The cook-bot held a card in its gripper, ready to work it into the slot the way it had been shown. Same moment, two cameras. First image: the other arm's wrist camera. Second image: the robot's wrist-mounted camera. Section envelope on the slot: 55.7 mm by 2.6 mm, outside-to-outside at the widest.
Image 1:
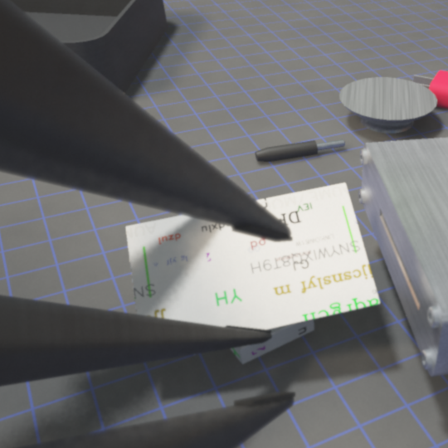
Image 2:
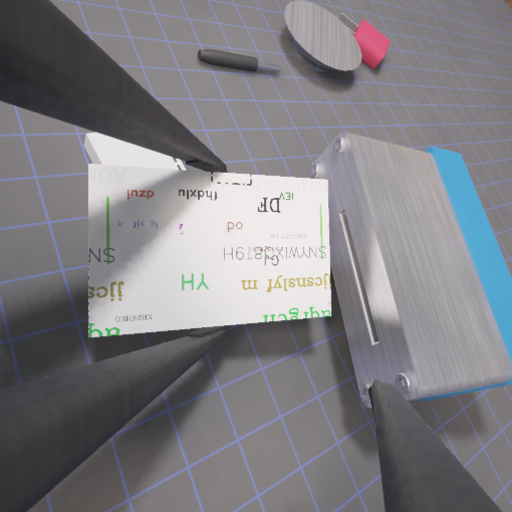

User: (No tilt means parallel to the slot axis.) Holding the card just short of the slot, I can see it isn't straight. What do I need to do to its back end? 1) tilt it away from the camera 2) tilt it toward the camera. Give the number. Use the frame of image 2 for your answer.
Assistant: 2
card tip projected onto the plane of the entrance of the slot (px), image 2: [351, 248]
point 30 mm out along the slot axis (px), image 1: [318, 263]
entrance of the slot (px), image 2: [357, 273]
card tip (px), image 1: [362, 240]
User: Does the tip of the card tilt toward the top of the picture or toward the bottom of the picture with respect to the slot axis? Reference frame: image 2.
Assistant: up
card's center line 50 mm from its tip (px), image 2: [203, 248]
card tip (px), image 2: [329, 247]
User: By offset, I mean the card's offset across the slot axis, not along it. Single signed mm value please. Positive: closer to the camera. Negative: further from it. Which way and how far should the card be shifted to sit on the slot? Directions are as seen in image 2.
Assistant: 4.4
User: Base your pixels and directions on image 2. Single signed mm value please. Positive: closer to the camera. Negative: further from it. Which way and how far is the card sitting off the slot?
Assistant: -4.4
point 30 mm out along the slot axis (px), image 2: [293, 271]
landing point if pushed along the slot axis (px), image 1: [390, 237]
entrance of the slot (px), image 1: [397, 255]
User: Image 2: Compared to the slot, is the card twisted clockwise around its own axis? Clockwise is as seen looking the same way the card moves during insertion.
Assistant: yes
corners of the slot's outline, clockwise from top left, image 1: [380, 210], [419, 302], [418, 307], [380, 215]
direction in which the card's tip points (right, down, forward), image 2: [0.91, 0.00, 0.42]
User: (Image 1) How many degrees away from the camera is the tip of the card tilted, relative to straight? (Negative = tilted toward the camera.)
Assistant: -4°
